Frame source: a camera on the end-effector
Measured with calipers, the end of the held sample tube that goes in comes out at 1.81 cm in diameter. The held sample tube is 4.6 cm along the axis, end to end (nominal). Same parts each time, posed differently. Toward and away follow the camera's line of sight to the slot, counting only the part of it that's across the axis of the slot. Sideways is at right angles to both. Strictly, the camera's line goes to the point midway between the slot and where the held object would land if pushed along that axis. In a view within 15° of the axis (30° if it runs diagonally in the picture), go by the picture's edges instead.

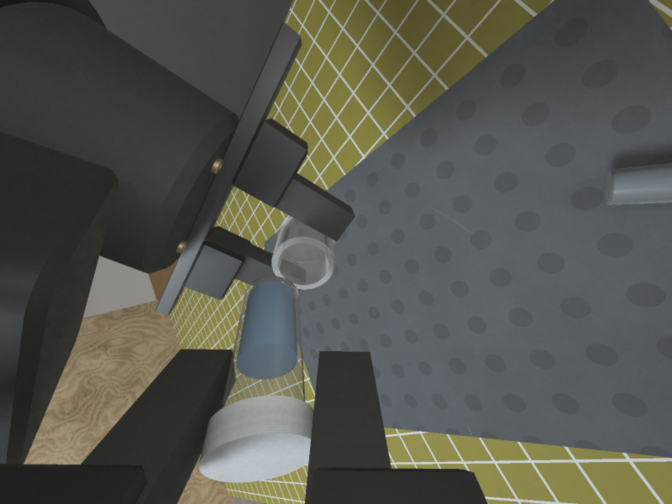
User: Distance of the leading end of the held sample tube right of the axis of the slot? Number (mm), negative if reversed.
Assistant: -9.2

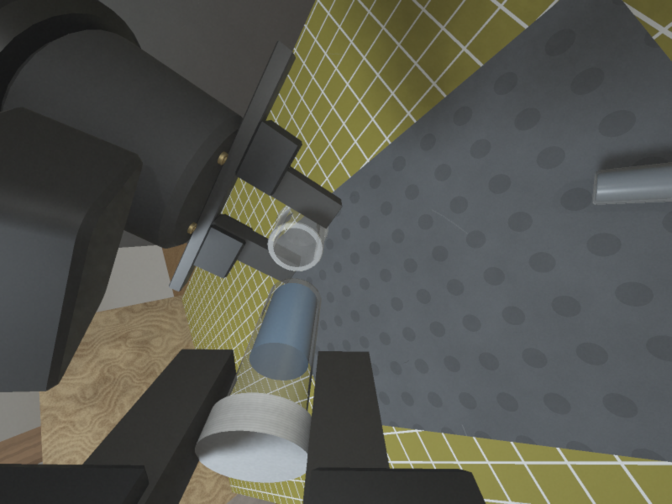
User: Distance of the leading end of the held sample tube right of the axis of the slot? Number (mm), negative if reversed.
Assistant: 5.0

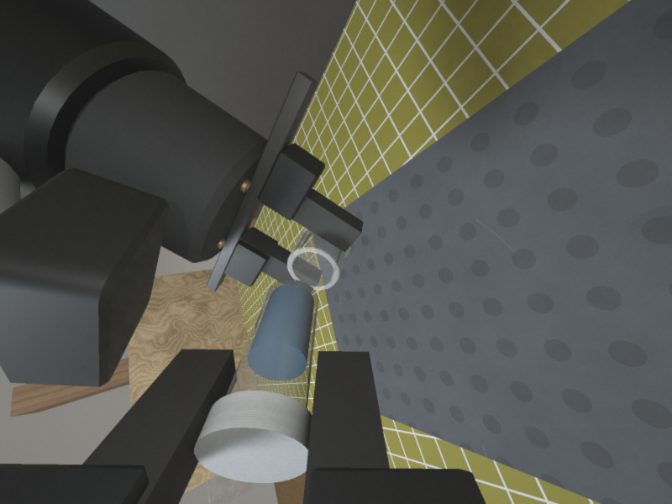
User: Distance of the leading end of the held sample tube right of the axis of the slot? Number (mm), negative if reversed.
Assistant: -2.4

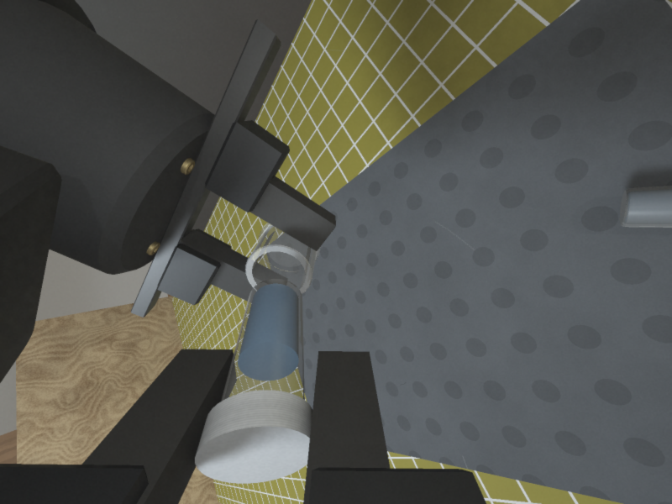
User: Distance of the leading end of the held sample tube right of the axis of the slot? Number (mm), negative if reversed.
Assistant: 1.9

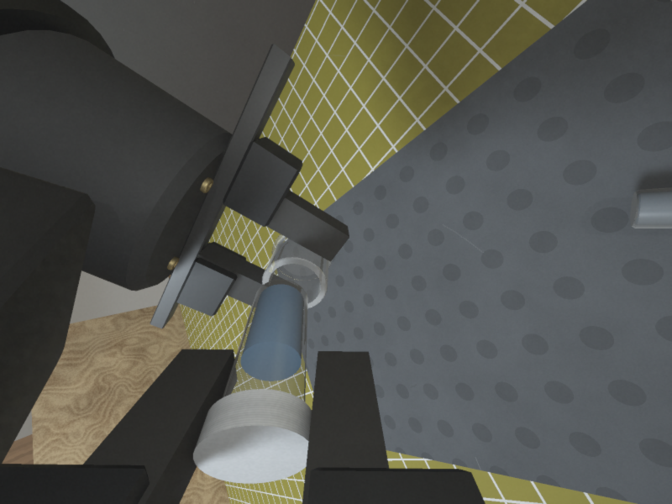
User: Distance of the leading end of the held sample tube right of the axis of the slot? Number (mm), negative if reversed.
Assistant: -3.1

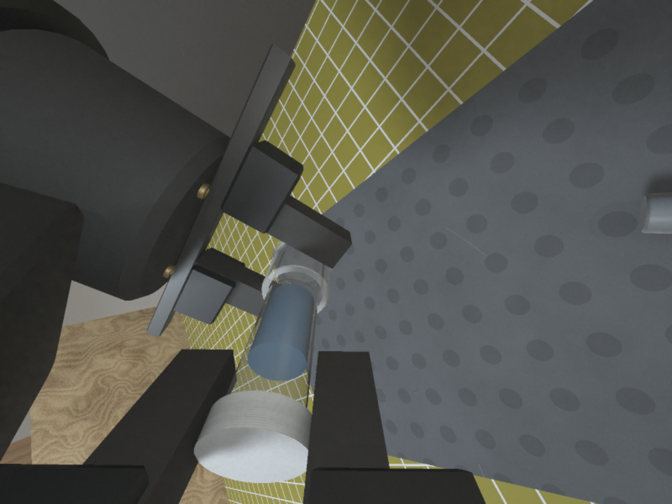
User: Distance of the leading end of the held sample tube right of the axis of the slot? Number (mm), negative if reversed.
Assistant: -0.5

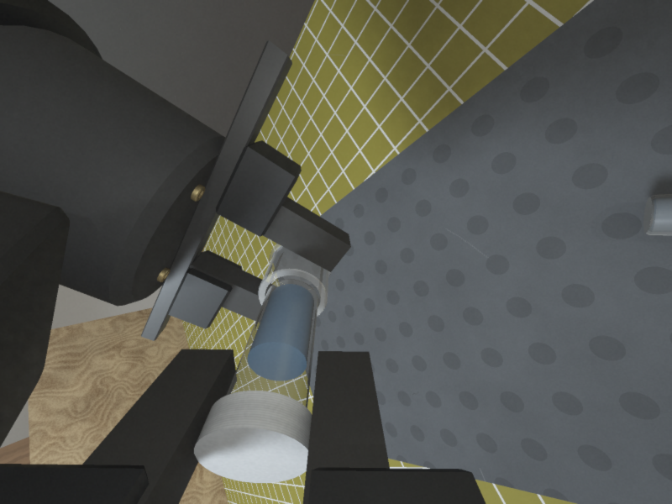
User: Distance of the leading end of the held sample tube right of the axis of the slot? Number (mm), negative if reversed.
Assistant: 0.0

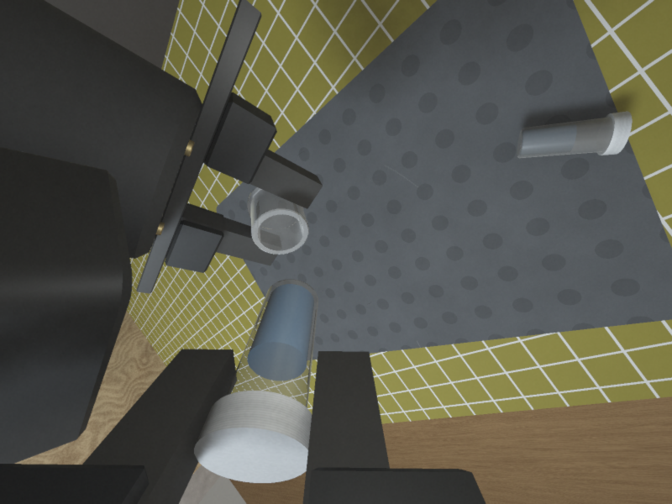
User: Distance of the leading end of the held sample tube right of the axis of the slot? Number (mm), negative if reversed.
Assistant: 0.0
